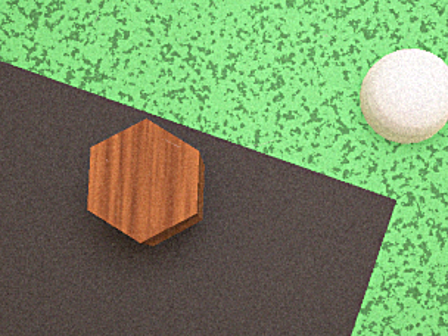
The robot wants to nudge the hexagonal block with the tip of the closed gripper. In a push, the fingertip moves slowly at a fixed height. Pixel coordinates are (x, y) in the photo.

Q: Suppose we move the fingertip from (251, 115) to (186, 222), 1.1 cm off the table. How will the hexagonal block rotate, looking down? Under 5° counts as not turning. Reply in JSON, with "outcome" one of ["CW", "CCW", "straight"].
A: {"outcome": "CW"}
